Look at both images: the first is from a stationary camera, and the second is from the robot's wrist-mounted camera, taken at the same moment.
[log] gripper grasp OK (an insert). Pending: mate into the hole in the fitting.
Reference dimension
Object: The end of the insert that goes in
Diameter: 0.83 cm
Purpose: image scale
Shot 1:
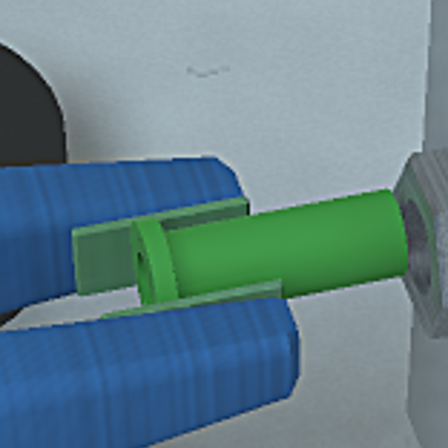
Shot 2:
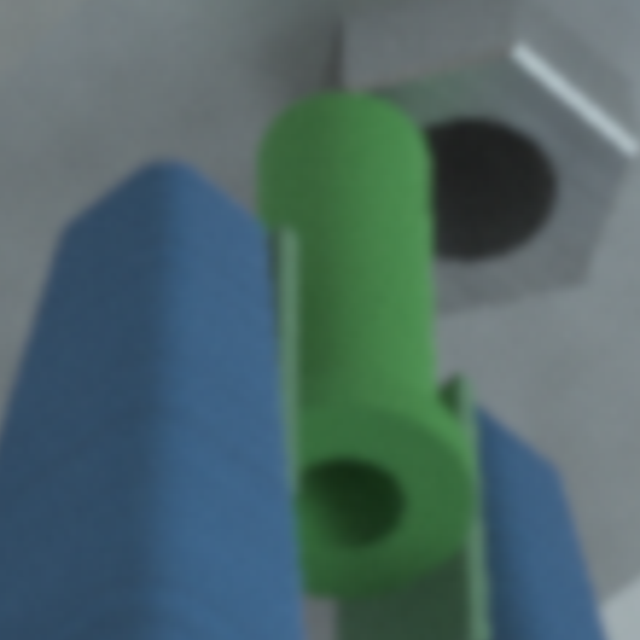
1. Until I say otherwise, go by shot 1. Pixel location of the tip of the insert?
[394, 232]
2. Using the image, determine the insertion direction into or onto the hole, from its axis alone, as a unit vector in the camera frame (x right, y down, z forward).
[0.98, -0.16, 0.15]
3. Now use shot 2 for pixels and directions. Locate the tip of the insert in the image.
[341, 160]
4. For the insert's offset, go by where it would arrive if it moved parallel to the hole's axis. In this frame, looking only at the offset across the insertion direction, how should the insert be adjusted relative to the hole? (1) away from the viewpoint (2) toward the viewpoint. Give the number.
1
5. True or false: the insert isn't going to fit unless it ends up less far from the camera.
False
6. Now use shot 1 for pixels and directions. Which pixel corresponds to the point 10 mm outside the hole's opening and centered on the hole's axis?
[309, 264]
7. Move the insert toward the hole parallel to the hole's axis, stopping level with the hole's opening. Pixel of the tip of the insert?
[397, 231]
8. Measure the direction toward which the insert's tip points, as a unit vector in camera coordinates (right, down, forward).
[0.97, -0.20, 0.15]
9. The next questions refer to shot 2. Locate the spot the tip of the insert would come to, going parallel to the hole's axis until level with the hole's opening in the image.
[341, 156]
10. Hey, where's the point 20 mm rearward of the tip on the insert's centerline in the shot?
[344, 442]
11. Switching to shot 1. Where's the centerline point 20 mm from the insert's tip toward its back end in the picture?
[185, 273]
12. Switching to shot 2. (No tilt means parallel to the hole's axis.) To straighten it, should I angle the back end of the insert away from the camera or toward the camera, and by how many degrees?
Toward the camera, 2 degrees
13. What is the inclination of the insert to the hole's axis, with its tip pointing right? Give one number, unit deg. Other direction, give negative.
0
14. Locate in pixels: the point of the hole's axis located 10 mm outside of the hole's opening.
[477, 317]
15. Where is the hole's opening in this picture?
[468, 190]
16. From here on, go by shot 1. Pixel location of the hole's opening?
[417, 247]
